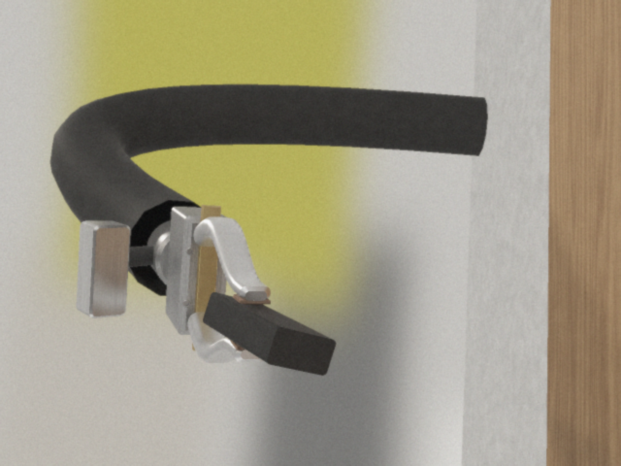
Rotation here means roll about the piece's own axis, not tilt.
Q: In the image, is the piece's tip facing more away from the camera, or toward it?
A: toward
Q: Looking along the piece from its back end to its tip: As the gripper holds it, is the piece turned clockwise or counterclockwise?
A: counterclockwise
